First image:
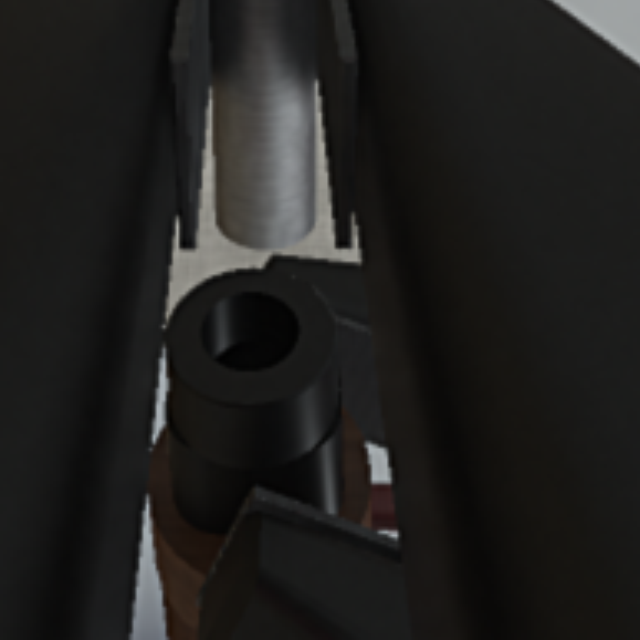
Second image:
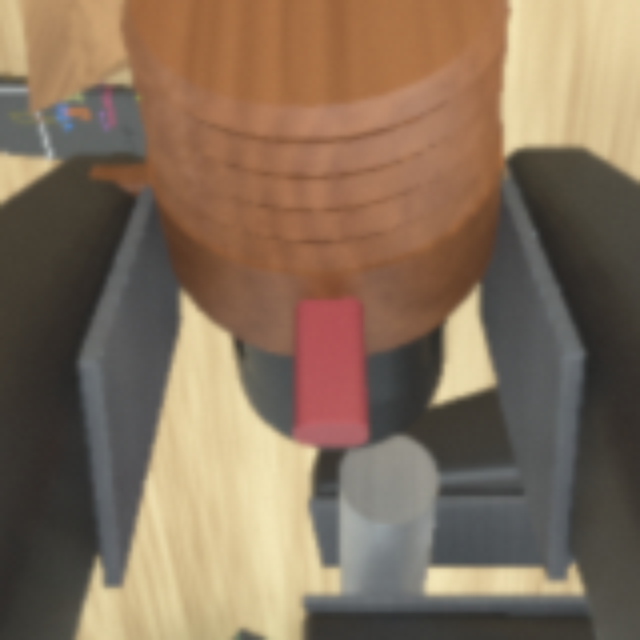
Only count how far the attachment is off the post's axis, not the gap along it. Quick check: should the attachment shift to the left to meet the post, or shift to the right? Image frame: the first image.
It should shift to the right.

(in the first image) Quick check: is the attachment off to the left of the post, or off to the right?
It's off to the left.

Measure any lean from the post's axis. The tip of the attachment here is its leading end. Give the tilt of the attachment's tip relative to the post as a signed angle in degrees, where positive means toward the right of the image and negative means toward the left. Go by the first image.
-2°

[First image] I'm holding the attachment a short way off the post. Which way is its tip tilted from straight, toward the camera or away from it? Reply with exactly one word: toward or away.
toward

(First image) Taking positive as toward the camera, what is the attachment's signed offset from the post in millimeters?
-4.8 mm

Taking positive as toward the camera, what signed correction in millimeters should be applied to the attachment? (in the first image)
+4.8 mm
